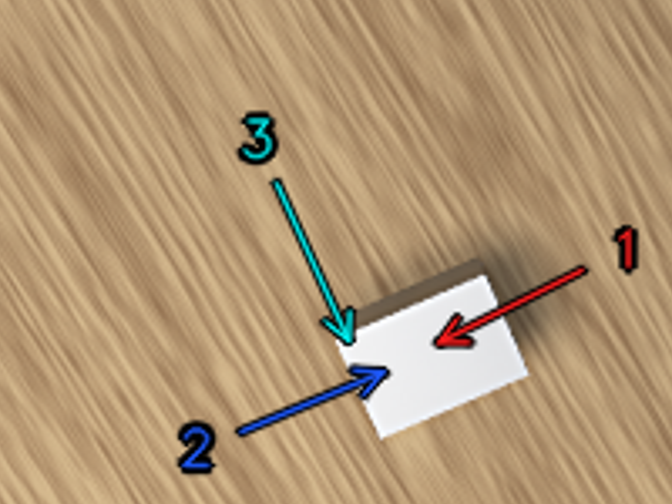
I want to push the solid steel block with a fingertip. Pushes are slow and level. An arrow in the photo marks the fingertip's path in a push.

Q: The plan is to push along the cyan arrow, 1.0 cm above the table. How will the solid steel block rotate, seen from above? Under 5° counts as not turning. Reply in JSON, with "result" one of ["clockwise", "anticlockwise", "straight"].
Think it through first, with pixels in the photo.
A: The push goes from (276, 182) to (348, 340).
In the photo, it goes mostly down.
The center of mass is at (430, 345).
The push's line passes left of the center of mass.
Pushing down, left of the center of mass, turns it counterclockwise.
Answer: {"result": "anticlockwise"}
